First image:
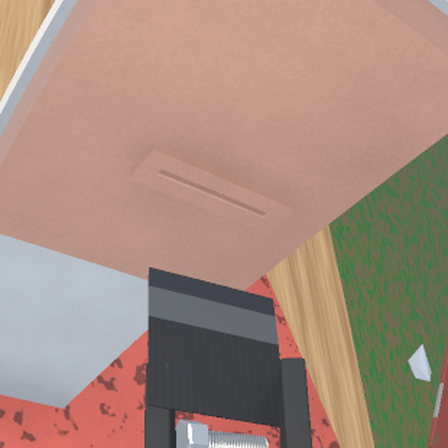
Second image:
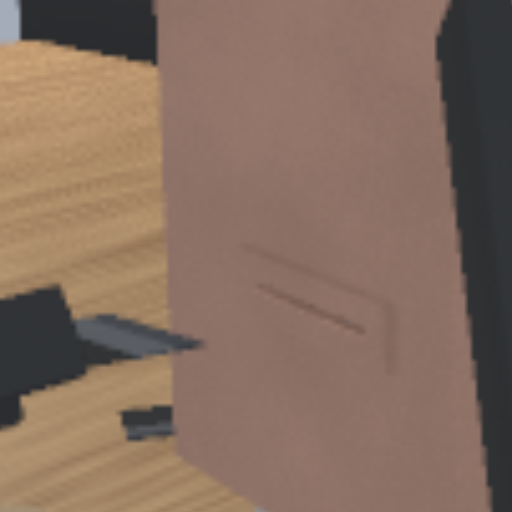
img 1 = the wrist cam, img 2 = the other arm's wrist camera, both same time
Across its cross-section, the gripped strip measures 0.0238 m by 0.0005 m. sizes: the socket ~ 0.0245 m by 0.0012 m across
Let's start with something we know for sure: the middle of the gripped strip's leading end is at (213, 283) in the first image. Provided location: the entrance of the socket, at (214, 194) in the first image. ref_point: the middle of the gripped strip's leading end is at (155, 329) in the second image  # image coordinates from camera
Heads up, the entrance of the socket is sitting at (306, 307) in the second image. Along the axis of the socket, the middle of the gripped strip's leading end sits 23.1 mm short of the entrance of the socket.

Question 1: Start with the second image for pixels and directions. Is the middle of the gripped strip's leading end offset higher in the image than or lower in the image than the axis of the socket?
higher
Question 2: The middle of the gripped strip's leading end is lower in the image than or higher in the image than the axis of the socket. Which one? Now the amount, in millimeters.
3 mm higher
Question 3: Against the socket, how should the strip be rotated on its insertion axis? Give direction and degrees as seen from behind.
Clockwise 7°
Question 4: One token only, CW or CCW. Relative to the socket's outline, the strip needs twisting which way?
CW
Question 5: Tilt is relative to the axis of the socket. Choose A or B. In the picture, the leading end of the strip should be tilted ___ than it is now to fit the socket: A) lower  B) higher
B
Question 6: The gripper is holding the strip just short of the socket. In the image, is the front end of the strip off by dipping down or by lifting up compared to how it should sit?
down
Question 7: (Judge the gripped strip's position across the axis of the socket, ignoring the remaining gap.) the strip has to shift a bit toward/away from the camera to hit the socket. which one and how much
toward, 1 mm
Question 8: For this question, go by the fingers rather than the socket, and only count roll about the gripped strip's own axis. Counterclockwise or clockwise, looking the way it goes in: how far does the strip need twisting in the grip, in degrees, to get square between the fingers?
counterclockwise, 27 degrees
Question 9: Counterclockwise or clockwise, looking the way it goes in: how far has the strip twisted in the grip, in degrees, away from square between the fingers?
clockwise, 27 degrees
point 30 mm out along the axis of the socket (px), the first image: (216, 326)
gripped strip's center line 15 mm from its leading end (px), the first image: (217, 357)
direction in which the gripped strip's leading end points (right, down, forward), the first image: [-0.11, -0.86, 0.50]
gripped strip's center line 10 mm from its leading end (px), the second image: (86, 341)
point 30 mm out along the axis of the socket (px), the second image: (117, 363)
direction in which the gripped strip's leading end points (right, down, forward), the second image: [0.81, -0.04, 0.59]
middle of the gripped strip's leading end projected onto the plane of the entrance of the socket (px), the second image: (296, 288)
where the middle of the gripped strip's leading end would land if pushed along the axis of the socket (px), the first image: (212, 184)
